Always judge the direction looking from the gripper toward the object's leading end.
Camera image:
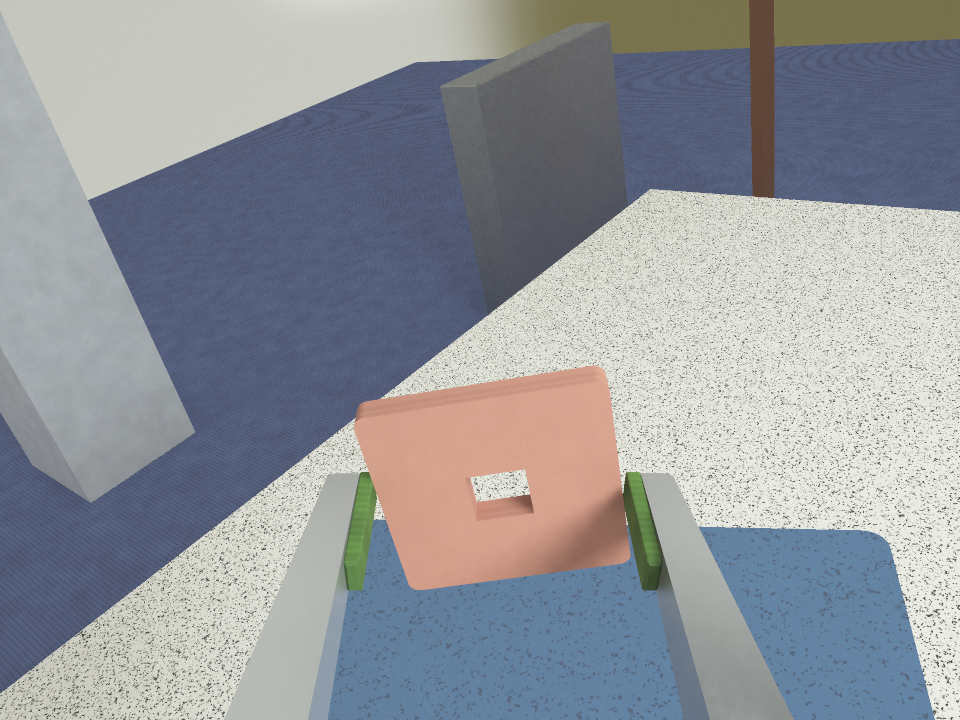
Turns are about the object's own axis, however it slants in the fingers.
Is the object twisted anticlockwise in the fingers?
Yes
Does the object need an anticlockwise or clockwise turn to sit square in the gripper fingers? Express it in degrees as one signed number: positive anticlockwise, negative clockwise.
-11
